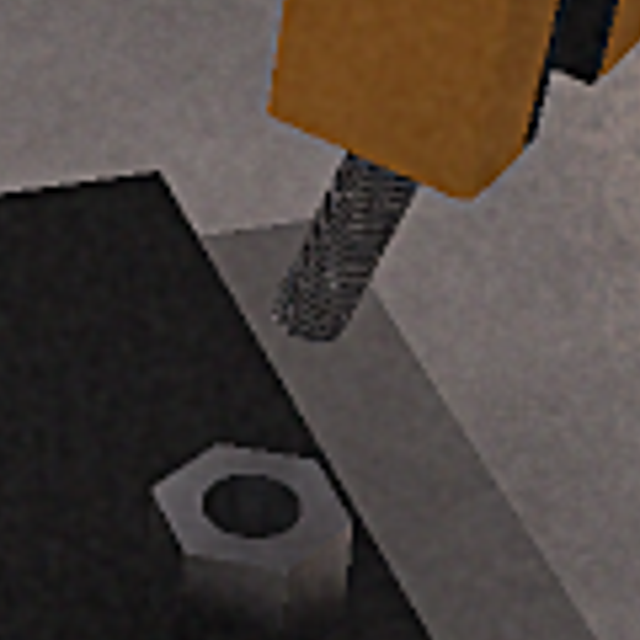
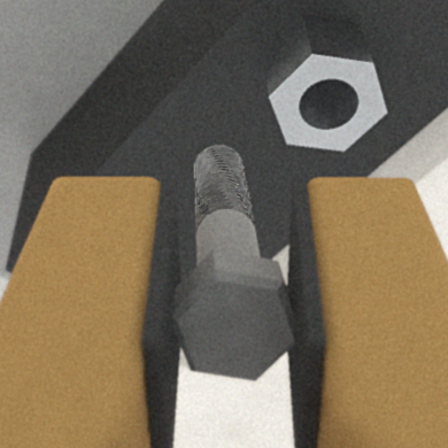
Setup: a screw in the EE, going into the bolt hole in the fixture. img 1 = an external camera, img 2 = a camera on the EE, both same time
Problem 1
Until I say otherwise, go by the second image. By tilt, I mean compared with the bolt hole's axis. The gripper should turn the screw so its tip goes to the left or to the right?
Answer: So the tip goes to the right.
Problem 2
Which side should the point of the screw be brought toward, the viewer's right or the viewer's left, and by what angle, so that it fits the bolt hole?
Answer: The viewer's right, 3°
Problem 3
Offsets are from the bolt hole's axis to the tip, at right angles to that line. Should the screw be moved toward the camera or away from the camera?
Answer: toward the camera
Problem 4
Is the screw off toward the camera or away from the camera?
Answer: away from the camera
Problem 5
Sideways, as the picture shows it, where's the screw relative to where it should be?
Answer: Too far left
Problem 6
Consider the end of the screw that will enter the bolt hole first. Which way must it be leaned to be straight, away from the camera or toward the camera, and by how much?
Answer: Toward the camera, 17°
